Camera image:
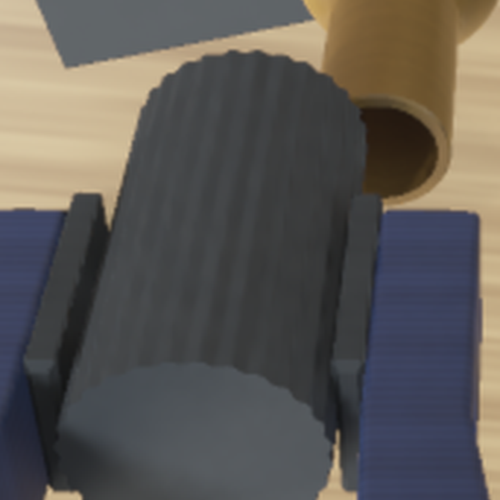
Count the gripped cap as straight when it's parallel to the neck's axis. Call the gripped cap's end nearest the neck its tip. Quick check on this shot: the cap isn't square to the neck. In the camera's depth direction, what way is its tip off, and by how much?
Toward the camera, 4°
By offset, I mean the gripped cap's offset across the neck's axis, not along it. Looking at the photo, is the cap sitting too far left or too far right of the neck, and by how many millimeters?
Too far left, 10 mm
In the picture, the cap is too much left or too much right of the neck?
Too much left
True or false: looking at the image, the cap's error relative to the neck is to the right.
False
